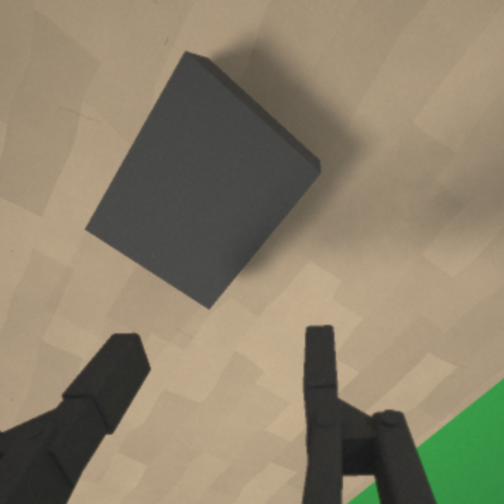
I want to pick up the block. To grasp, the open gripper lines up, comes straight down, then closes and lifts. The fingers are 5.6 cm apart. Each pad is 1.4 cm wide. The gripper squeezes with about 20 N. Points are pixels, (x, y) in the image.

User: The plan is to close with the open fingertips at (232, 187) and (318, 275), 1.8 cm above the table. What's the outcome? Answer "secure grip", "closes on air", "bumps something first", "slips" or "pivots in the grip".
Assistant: bumps something first
